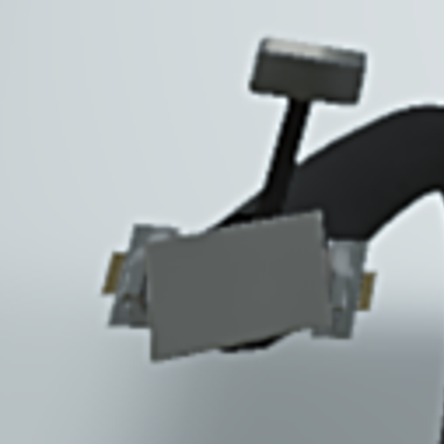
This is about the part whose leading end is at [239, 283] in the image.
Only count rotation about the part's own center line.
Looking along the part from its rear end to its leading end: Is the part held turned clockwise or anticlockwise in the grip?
clockwise

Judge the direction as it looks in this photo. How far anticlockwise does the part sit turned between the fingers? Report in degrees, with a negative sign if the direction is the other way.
16
